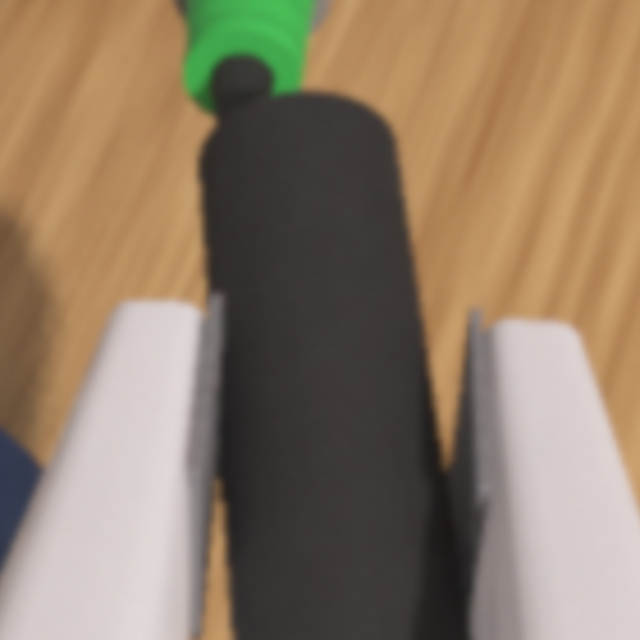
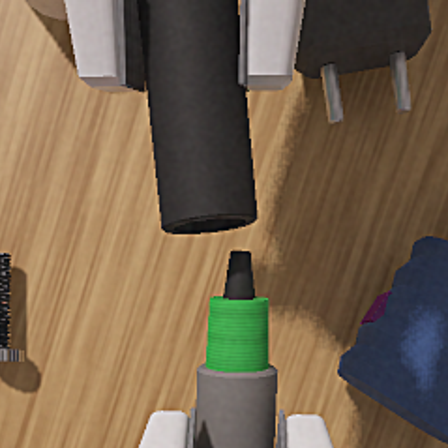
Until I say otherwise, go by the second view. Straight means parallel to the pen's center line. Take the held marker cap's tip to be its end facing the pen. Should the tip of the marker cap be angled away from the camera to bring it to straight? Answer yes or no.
yes
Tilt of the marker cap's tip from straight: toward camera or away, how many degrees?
Toward, 9°
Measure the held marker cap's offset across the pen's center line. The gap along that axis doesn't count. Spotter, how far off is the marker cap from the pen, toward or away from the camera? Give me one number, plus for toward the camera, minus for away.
+1.5 mm
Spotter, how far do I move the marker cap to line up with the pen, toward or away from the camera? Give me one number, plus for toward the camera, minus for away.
-1.5 mm
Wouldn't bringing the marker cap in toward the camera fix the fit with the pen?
No
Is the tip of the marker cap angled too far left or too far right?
Too far right
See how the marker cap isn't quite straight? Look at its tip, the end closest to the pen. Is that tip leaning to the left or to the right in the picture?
Right
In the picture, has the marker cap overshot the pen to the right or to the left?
It has overshot to the left.
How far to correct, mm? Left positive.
-4.8 mm
